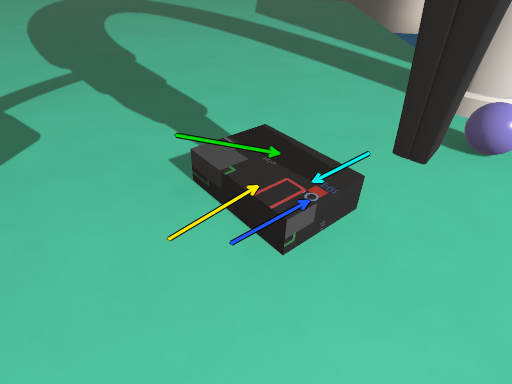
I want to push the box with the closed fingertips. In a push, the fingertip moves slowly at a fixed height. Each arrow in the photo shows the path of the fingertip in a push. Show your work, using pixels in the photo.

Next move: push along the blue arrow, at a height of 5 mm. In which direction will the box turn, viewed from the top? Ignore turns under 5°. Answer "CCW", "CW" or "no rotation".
Center of mass: (272, 178)
Path: (231, 242) to (308, 201)
Looking along the push, its line passes 22 mm right of the center of mass.
Pushing on the right turns it counterclockwise.
Answer: CCW
